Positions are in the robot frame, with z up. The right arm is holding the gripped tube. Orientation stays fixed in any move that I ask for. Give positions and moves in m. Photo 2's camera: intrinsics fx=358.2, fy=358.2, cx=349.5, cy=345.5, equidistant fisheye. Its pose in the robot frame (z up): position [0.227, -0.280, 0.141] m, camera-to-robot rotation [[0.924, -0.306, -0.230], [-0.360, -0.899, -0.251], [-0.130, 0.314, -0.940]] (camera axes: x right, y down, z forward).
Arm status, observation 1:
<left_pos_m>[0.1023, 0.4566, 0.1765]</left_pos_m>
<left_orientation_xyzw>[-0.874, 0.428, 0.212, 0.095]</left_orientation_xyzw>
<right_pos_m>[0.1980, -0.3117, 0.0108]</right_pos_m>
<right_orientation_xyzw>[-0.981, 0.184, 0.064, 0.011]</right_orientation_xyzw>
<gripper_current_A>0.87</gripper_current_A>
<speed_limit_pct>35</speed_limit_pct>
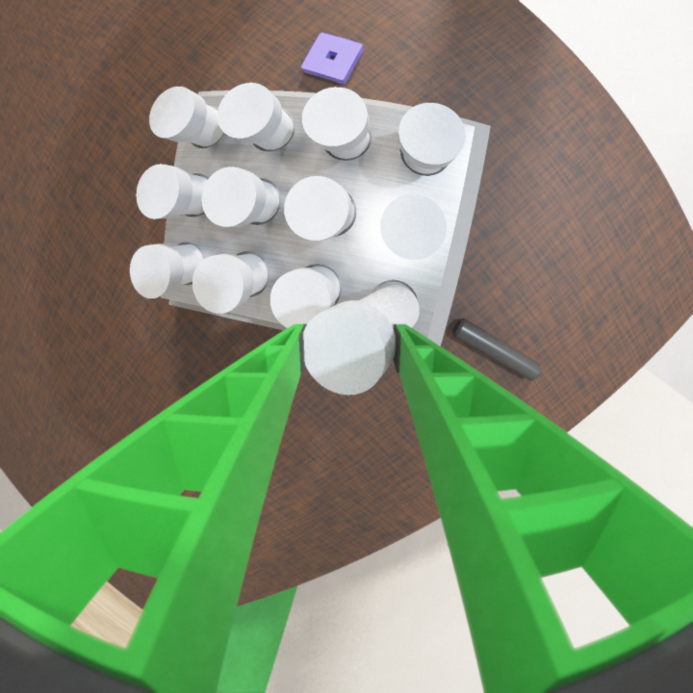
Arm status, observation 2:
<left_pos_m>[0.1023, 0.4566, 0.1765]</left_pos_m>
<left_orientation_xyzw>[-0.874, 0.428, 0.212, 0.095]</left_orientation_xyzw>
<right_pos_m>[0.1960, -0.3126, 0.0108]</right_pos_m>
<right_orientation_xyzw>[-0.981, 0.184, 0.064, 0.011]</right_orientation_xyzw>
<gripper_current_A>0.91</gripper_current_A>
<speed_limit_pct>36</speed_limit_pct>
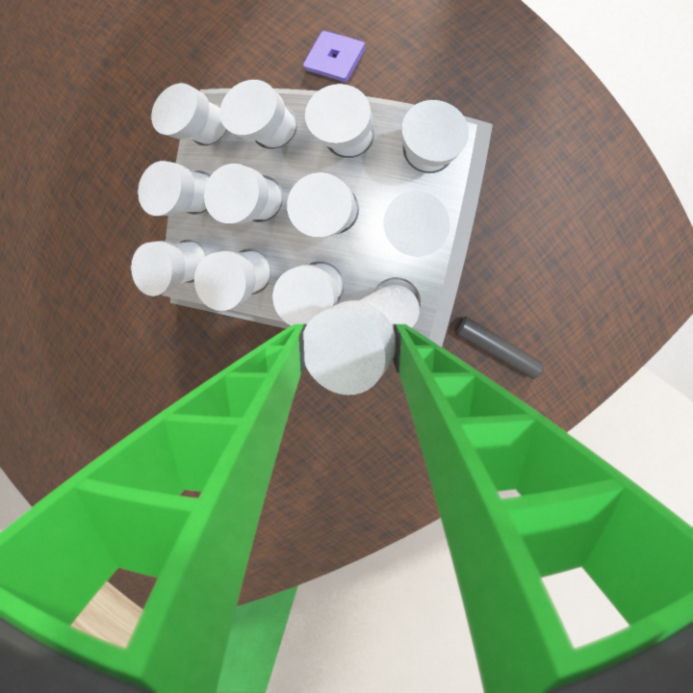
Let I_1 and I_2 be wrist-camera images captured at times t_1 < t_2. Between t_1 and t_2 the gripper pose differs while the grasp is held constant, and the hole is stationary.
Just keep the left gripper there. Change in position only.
[0.0000, 0.0000, 0.0000]

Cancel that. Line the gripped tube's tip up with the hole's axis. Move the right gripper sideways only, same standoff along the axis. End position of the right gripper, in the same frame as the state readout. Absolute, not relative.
[0.1956, -0.3135, 0.0108]

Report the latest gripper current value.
0.91 A
